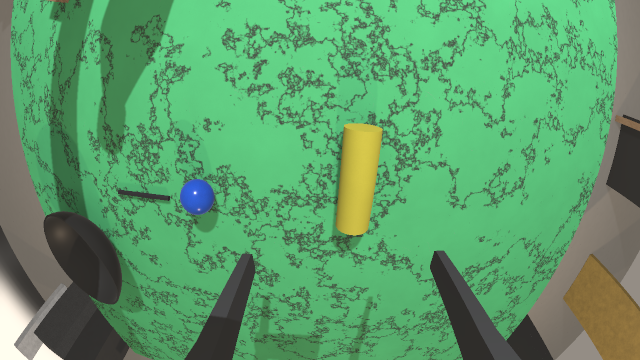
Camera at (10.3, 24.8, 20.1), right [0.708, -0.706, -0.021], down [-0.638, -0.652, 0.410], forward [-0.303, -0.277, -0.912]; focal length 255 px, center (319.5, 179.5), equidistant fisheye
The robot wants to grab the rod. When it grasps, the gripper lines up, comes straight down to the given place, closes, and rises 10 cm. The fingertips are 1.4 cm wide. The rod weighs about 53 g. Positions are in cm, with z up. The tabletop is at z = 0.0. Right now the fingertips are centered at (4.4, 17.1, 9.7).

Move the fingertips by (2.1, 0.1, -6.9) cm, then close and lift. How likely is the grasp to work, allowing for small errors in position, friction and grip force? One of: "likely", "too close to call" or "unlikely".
unlikely

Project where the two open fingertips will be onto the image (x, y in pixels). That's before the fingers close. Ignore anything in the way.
(291, 184) and (422, 183)

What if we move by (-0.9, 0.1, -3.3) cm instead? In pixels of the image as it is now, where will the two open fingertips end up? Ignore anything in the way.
(256, 234) and (405, 233)

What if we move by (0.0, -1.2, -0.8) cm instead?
(272, 264) and (437, 260)
